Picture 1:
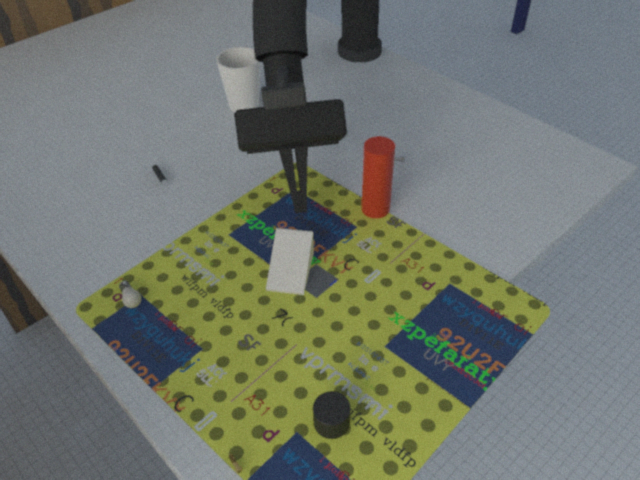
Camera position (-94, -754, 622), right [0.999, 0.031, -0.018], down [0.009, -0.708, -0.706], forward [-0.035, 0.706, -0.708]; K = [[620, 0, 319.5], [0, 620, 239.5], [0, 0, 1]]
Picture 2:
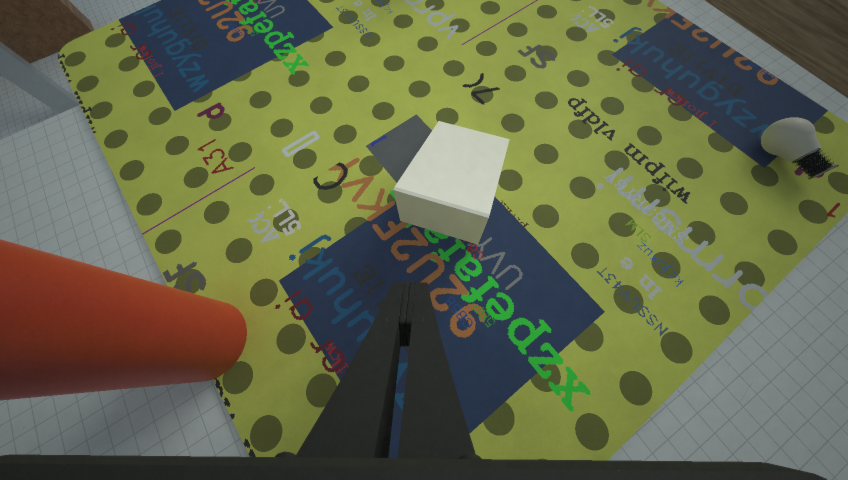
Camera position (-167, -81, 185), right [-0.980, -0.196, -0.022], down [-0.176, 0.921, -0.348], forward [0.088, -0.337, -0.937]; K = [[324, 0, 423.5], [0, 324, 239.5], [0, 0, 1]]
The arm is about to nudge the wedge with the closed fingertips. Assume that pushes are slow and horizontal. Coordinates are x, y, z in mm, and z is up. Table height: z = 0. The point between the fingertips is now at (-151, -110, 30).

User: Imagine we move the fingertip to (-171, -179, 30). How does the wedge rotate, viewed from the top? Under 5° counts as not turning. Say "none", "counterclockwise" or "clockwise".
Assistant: counterclockwise

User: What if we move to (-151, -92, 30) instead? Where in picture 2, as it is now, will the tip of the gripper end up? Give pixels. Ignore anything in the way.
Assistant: (402, 330)

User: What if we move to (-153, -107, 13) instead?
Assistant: (413, 303)

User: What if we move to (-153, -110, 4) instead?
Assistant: (416, 301)
